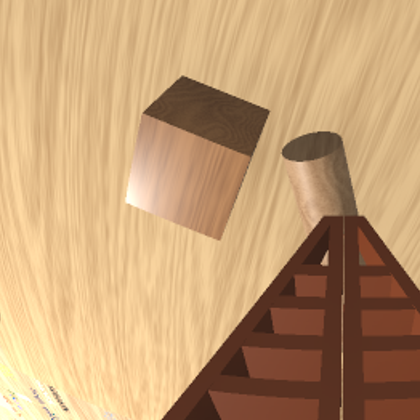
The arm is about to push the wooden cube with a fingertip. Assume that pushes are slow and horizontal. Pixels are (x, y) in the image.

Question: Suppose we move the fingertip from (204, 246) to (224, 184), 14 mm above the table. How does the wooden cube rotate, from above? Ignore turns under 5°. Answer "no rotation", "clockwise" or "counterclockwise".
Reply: counterclockwise

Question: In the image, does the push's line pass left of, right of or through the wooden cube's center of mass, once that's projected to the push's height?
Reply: Right of it
